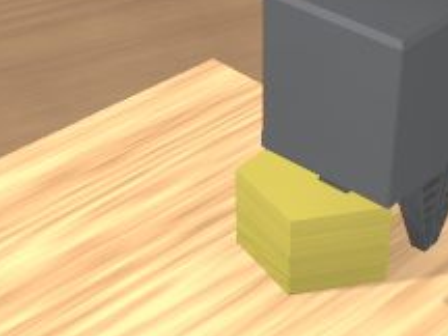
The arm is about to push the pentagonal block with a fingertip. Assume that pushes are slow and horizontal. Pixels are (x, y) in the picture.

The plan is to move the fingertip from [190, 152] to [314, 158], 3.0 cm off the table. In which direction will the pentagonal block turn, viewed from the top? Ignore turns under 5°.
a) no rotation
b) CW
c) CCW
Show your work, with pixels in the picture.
In the picture, it goes mostly right.
The center of mass is at [320, 210]. Projected to the push's height, it's at [321, 185].
The push's line passes above the center of mass.
Pushing right, above the center of mass, turns it clockwise.
Answer: b
